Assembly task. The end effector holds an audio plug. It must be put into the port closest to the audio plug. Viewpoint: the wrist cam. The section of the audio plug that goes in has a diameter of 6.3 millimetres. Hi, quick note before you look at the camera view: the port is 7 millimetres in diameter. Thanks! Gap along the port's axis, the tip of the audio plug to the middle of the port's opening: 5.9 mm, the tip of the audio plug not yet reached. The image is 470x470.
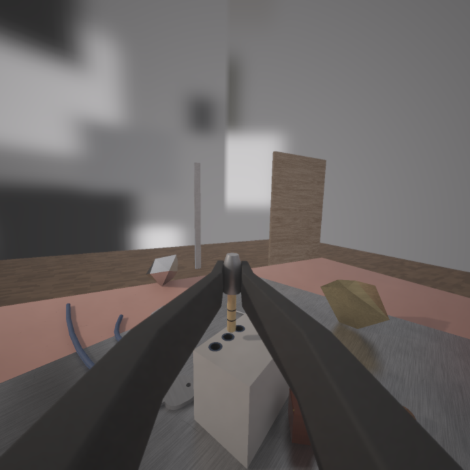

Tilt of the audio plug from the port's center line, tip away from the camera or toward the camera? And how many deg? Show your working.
If it were straight, the audio plug would be seen about 57° from end-on
It's seen about 57° from end-on
Its tail end leans 57 - 57 = 0°
So: 0°
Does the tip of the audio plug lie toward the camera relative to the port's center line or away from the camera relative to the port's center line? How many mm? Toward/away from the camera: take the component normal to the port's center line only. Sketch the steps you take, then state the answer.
Tip at (231, 330), port at (228, 336)
Gap along the axis ≈ 5.9 mm
Pushed straight in, it lands at (231, 338)
Its miss has a component of 1.4 px toward the camera
Scale that way ≈ 0.87 px/mm
Offset = 1.4 / 0.87 = 1.6 mm
So: Toward, 1.6 mm
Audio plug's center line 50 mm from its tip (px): (232, 263)
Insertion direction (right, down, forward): [-0.02, 0.99, 0.14]
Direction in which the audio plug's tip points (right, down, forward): [-0.02, 0.99, 0.14]
